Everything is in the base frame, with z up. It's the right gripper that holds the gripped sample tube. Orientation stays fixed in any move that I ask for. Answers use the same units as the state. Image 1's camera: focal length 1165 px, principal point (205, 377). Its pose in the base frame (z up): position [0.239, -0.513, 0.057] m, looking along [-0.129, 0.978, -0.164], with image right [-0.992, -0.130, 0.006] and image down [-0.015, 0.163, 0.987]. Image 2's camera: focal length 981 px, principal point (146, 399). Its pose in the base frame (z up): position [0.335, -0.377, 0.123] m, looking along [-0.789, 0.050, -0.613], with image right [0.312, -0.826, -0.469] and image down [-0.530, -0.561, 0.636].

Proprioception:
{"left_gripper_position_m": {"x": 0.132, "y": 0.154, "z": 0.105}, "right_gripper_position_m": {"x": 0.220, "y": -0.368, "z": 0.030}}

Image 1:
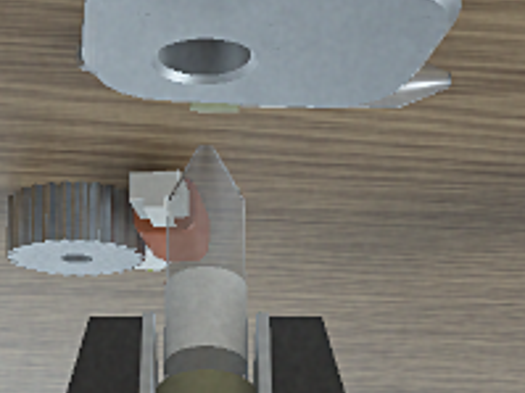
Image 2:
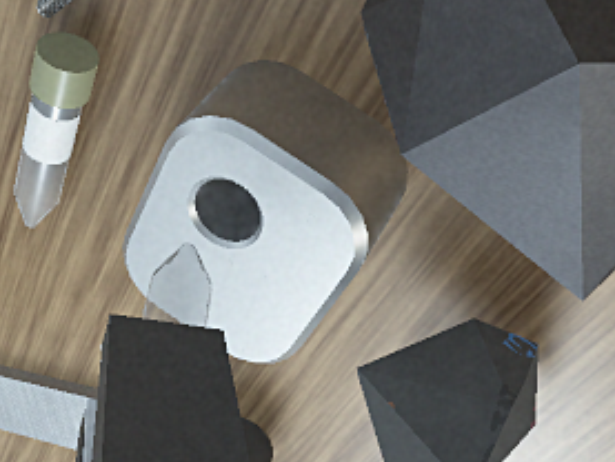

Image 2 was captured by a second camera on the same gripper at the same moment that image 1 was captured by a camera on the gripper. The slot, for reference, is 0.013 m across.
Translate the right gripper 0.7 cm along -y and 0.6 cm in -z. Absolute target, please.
{"x": 0.220, "y": -0.375, "z": 0.024}
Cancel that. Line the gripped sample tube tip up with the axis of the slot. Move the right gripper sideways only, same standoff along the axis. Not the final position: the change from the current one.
{"x": 0.000, "y": -0.001, "z": 0.000}
